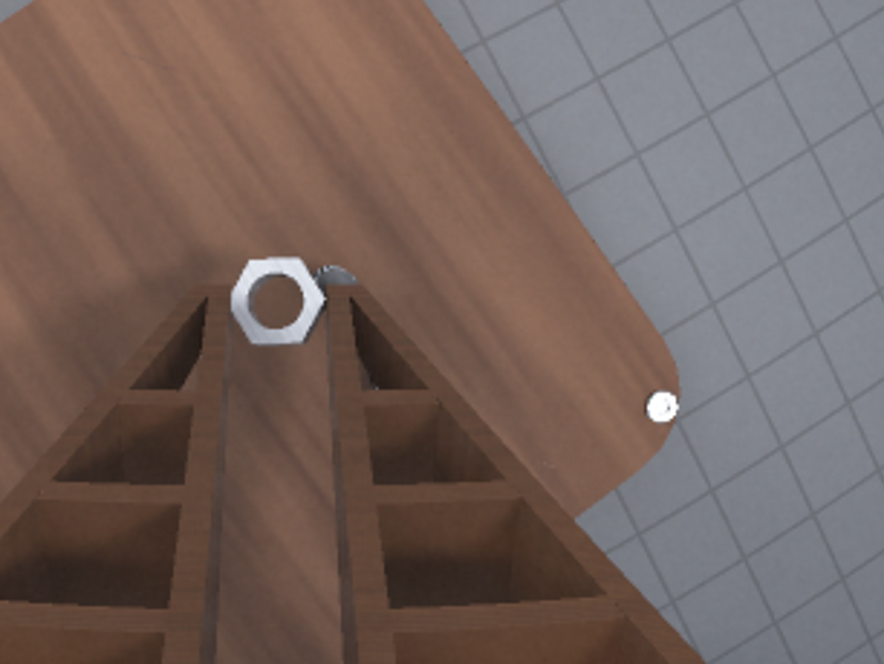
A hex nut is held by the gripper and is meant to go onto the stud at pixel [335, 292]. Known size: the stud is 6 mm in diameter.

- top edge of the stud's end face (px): x=335, y=268
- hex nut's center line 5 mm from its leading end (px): x=275, y=300

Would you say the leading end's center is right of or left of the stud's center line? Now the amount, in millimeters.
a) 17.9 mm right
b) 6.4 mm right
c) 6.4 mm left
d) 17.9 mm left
c

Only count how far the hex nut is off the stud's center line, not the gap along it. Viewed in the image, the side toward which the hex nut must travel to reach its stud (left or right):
Right
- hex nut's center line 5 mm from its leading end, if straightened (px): x=281, y=307

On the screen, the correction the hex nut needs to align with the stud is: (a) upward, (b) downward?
(a) upward
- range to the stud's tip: 14.6 cm
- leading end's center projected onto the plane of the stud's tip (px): x=281, y=303
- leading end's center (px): x=281, y=304
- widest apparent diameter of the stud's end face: 49 px
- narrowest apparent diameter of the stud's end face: 48 px

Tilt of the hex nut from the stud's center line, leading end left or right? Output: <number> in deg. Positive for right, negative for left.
8

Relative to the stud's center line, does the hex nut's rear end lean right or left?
left

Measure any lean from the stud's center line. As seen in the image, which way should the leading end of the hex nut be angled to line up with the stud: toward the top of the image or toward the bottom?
top
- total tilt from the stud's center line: 11 degrees
